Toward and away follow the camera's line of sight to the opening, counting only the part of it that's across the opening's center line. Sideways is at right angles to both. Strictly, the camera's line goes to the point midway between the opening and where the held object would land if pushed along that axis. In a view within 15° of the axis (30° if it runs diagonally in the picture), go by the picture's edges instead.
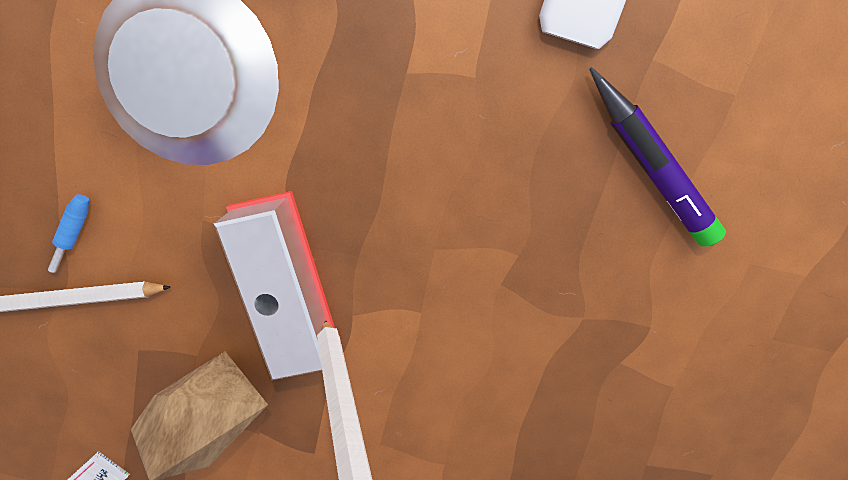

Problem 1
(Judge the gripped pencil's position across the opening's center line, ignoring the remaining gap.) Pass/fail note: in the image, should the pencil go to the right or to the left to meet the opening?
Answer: To the left

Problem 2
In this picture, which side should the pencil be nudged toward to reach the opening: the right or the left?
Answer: It should be nudged toward the left.

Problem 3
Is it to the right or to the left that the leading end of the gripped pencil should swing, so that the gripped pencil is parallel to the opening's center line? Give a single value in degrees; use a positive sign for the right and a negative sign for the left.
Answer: 13.7

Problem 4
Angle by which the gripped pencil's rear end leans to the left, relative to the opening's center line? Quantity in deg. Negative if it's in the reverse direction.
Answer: -13.7

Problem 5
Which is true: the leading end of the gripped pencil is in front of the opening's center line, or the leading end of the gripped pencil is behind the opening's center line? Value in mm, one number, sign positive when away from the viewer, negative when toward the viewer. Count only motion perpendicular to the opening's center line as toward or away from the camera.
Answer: -27.6

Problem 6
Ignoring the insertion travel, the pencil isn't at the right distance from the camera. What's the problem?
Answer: It's too close to the camera.
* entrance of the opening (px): (266, 304)
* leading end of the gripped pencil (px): (325, 321)
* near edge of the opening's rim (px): (271, 295)
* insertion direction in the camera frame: [0.01, -0.33, 0.95]
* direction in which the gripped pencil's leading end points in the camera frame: [-0.26, -0.33, 0.91]
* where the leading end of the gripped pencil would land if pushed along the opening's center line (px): (339, 283)
